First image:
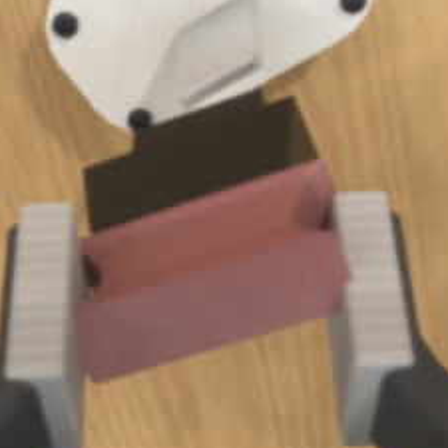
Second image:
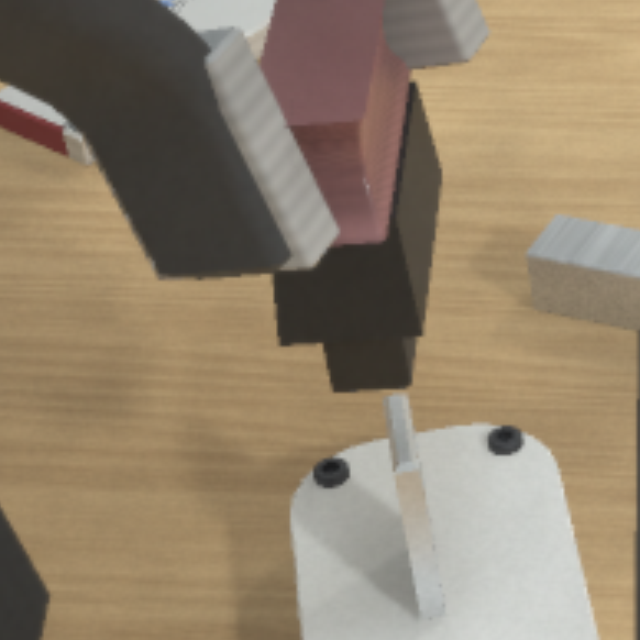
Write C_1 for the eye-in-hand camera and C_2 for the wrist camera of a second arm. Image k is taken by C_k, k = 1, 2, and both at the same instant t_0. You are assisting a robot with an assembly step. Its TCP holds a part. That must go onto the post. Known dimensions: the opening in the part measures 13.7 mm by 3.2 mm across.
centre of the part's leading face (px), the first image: (206, 132)
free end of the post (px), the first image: (219, 83)
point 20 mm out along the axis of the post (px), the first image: (220, 160)
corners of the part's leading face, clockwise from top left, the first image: (131, 131), (260, 85), (281, 134), (156, 177)
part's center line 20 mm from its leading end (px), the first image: (206, 219)
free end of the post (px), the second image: (399, 428)
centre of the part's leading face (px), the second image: (379, 336)
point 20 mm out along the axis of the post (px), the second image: (372, 278)
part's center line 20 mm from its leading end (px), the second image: (350, 180)
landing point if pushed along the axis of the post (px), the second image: (394, 415)
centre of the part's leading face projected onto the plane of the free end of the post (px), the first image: (206, 93)
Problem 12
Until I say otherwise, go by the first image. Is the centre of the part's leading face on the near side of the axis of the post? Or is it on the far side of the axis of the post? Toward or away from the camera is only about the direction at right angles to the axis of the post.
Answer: far side
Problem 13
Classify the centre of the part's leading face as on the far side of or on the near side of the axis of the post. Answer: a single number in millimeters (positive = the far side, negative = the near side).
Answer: +1.6
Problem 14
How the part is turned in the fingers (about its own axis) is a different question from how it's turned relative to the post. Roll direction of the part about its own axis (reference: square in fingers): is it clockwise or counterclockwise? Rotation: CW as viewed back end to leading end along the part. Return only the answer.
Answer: counterclockwise
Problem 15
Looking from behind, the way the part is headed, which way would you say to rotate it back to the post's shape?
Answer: Counterclockwise.
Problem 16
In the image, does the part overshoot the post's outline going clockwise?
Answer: Yes.
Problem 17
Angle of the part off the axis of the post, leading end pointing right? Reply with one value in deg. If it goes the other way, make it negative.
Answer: 0
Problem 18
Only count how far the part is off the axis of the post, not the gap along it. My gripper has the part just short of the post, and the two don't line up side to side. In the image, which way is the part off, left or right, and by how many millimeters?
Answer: Left, 1.8 mm
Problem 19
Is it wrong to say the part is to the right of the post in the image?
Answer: Yes
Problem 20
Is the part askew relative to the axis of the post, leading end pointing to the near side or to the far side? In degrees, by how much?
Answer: 0°
